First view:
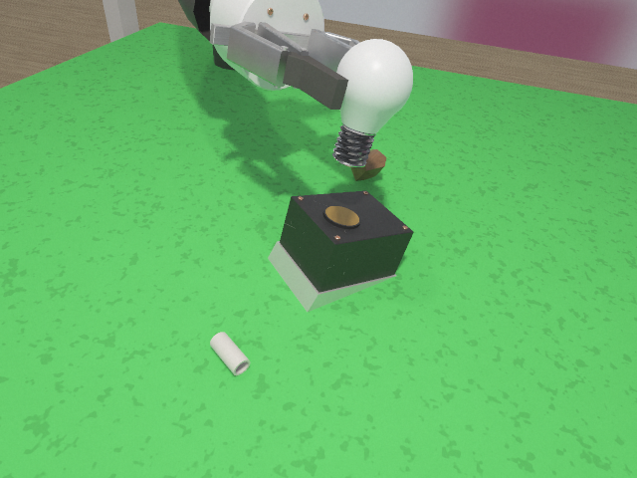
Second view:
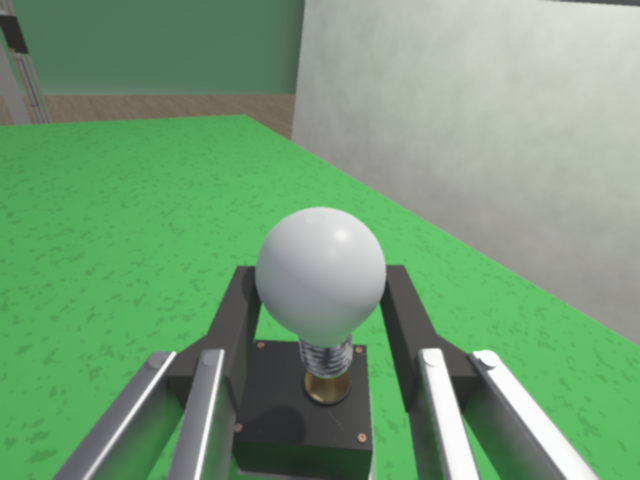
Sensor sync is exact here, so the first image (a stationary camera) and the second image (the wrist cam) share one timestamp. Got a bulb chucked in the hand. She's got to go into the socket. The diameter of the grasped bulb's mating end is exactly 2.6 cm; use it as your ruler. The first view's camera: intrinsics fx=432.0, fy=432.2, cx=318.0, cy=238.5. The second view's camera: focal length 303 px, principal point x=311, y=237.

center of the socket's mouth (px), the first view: x=342, y=215
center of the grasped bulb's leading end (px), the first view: x=348, y=160
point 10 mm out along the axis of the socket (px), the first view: x=346, y=204
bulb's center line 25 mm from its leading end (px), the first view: x=359, y=127
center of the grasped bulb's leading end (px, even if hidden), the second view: x=326, y=355
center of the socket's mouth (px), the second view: x=327, y=379
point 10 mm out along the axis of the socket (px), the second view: x=326, y=369
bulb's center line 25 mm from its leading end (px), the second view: x=324, y=323
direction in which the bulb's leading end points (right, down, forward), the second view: [0.08, 0.81, 0.58]
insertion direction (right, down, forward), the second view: [0.05, 0.82, 0.56]
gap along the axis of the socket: 40.4 mm
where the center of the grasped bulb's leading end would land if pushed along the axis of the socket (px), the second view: x=328, y=397
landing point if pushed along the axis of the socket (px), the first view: x=333, y=207

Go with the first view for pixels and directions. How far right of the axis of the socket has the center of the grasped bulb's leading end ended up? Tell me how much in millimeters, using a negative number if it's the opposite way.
-8.3

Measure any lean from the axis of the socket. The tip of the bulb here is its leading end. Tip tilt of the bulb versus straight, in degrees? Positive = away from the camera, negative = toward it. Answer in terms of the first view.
-2°

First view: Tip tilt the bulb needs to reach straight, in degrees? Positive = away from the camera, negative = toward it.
+2°

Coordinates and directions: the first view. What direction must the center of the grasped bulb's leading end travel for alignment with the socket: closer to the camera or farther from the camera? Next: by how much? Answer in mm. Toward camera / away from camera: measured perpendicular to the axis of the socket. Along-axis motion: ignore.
7.0 mm closer
